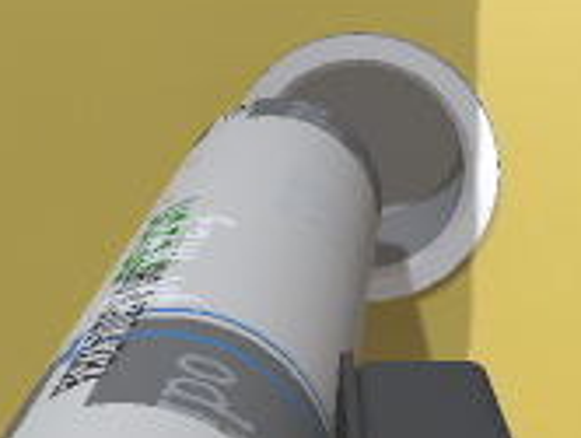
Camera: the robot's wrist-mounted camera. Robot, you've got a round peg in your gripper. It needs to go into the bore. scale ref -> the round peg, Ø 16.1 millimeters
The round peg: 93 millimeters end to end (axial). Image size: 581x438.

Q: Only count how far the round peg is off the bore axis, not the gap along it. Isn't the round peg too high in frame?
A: No
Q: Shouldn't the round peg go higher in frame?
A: Yes
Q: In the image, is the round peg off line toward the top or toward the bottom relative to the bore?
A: Toward the bottom
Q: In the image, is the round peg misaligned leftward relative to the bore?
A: Yes
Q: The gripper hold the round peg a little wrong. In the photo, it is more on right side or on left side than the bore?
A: Left side
